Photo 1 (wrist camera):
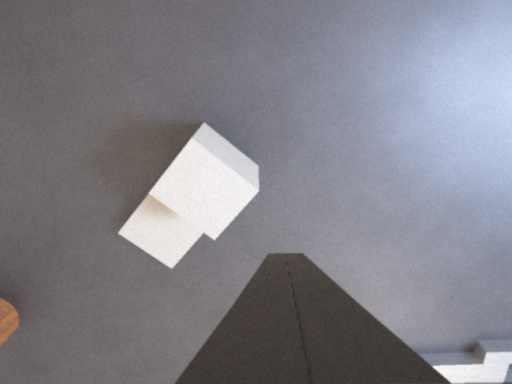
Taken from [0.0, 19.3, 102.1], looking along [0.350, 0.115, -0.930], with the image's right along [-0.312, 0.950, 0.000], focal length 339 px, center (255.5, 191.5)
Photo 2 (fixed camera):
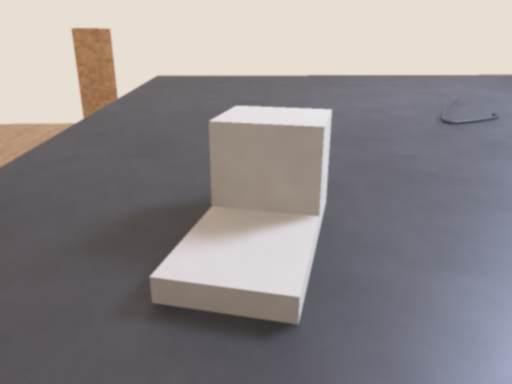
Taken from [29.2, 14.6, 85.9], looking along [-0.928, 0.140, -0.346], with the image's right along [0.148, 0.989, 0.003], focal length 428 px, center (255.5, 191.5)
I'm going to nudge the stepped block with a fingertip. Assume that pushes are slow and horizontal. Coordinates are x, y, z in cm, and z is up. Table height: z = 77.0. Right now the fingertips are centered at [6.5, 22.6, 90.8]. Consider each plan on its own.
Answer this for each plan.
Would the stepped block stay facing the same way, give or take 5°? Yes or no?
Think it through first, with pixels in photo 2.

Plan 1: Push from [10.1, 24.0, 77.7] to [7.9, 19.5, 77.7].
Center of mass: [268, 182]
Path: [382, 206] to [286, 196]
Looking along the push, its line passes 2.1 cm right of the center of mass.
Pushing on the right turns it counterclockwise.
Answer: No

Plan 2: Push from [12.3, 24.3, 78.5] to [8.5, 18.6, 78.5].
Center of mass: [268, 182]
Path: [409, 207] to [272, 186]
Looking along the push, its line passes 1.2 cm right of the center of mass.
Pushing on the right turns it counterclockwise.
Answer: No

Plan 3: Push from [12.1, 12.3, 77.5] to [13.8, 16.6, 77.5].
Center of mass: [268, 182]
Path: [142, 242] to [246, 254]
Looking along the push, its line passes 4.4 cm right of the center of mass.
Pushing on the right turns it counterclockwise.
Answer: No

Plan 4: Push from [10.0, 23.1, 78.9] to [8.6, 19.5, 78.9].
Center of mass: [268, 182]
Path: [367, 185] to [290, 179]
Looking along the push, its line passes 1.5 cm right of the center of mass.
Pushing on the right turns it counterclockwise.
Answer: No
